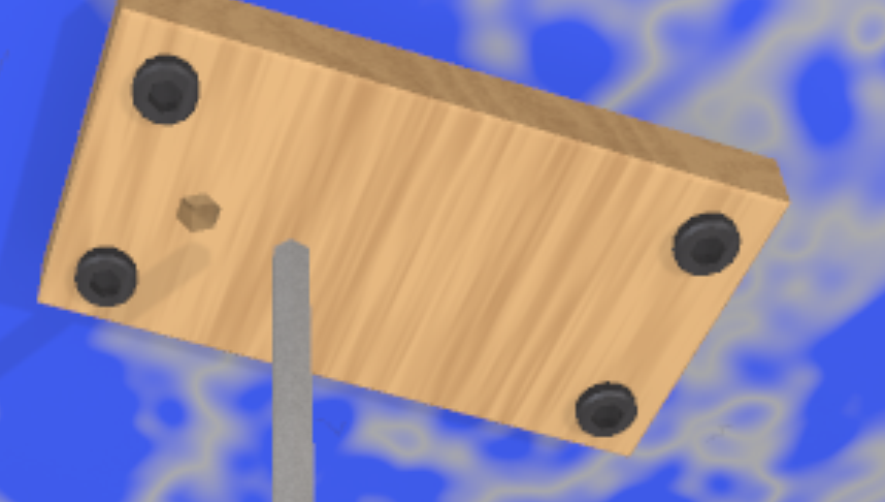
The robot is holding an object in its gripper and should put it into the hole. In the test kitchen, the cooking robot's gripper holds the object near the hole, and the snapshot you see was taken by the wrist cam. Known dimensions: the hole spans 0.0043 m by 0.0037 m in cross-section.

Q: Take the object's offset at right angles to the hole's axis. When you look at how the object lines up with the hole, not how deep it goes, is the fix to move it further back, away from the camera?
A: Yes
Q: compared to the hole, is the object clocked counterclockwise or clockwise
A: counterclockwise
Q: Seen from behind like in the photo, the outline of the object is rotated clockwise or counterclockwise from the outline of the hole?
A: counterclockwise
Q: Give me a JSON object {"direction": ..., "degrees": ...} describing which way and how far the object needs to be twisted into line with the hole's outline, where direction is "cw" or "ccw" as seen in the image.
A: {"direction": "cw", "degrees": 18.2}
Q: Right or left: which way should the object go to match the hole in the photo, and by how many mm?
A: Left, 8.3 mm
